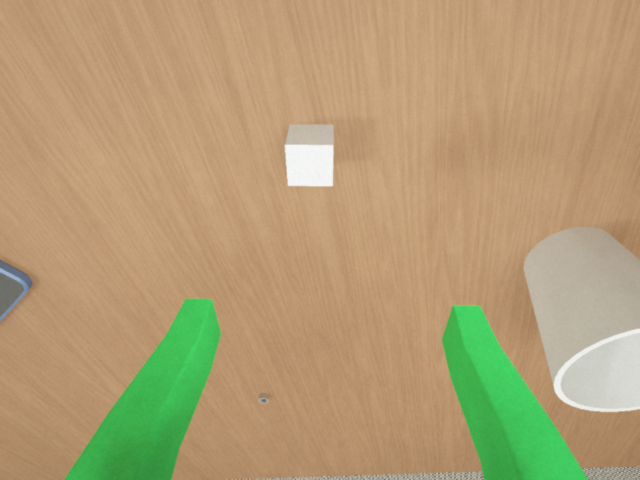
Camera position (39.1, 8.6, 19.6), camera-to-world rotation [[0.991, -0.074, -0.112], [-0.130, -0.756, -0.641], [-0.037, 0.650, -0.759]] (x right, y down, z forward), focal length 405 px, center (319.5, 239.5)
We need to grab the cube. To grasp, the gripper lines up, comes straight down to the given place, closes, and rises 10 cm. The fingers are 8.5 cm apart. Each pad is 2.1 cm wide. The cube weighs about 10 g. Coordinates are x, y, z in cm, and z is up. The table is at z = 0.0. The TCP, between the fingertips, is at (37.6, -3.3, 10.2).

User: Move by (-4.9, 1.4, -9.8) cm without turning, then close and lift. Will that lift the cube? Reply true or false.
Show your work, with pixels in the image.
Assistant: Open fingertips: (165, 163) and (320, 165)
Their height above the table: 0.4 cm
Way in: a finger hits the cube at (319, 166).
Answer: false

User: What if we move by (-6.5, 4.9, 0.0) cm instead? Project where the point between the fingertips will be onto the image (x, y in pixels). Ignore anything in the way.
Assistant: (104, 231)

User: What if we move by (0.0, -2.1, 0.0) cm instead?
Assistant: (336, 353)
